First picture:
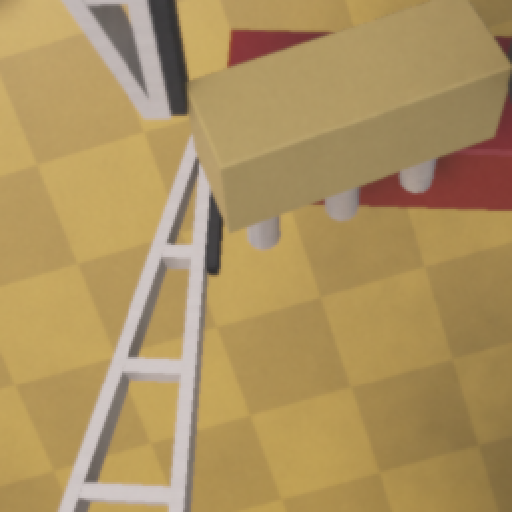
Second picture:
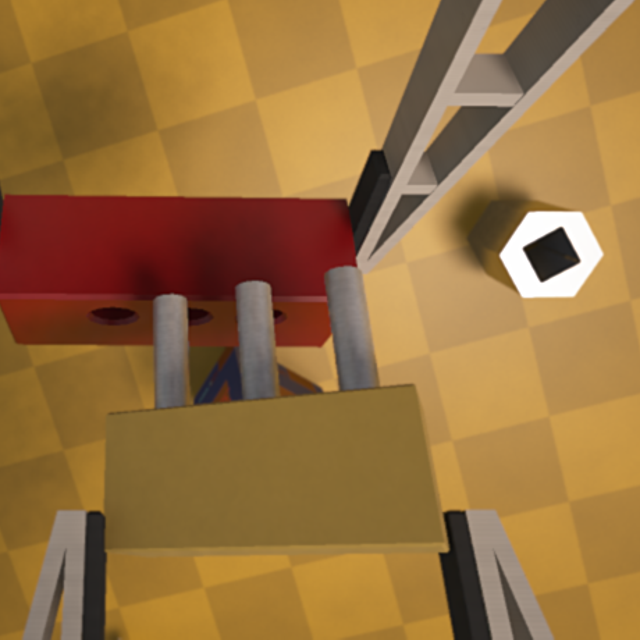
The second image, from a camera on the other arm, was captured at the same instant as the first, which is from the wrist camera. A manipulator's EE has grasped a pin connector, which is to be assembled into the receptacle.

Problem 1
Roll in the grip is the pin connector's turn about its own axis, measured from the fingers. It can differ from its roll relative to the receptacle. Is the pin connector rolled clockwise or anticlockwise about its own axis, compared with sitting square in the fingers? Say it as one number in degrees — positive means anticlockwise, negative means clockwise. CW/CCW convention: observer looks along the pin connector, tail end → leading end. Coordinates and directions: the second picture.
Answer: 20
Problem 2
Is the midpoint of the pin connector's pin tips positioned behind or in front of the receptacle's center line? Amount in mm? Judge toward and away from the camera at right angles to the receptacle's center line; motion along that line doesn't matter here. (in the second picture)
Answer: In front, 18 mm
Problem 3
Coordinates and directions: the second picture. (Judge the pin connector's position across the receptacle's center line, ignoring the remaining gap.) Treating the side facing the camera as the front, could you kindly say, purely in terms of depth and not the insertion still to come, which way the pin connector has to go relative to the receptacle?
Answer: Toward the back
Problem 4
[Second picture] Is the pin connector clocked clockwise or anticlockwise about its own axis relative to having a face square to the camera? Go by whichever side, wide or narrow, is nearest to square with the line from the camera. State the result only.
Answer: Anticlockwise
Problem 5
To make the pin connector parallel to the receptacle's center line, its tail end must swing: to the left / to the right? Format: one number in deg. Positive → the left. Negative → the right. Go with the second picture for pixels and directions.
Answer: 0
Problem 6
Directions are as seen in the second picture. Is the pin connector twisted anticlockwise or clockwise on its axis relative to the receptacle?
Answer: Anticlockwise
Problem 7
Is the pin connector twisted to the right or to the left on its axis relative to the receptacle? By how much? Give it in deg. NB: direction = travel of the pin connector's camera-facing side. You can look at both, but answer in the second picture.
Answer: Left, 25 deg
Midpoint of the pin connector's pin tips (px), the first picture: [341, 206]
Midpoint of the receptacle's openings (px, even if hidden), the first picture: [388, 107]
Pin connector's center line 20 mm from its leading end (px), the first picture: [345, 131]
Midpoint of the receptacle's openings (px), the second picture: [187, 317]
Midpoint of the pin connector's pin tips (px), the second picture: [252, 288]
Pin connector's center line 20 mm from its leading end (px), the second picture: [264, 439]
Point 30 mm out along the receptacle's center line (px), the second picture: [193, 516]
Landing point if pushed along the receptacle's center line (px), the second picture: [251, 268]
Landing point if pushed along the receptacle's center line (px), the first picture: [340, 216]
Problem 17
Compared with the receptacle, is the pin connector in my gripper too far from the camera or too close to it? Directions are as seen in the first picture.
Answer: It's too close to the camera.
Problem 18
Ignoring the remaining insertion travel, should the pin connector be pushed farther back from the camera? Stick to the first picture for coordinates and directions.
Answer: Yes.
